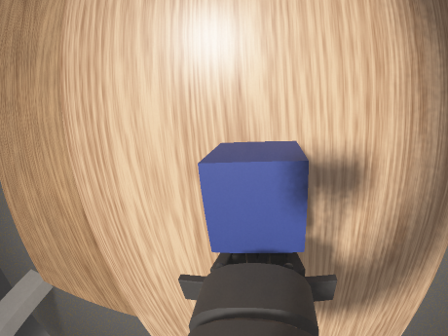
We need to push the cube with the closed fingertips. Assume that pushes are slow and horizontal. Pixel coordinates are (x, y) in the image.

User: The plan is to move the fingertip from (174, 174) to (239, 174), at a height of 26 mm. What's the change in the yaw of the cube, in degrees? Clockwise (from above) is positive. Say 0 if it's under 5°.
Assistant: 23
